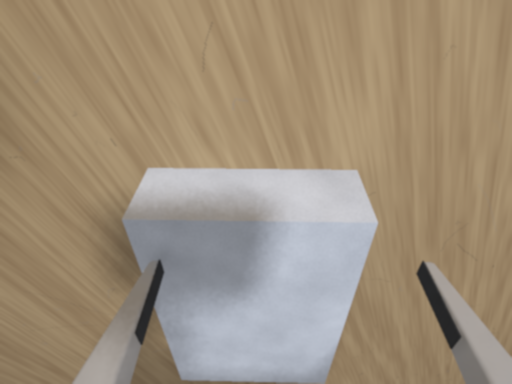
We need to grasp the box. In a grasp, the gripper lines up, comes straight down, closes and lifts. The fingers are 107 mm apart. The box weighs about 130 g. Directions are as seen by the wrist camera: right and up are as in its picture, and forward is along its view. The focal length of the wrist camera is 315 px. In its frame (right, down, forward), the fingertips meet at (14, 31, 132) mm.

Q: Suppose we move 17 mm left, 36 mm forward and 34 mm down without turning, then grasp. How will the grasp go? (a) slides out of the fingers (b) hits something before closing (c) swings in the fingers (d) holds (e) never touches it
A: d

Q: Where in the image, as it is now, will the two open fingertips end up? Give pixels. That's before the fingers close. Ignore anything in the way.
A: (150, 313) and (350, 315)
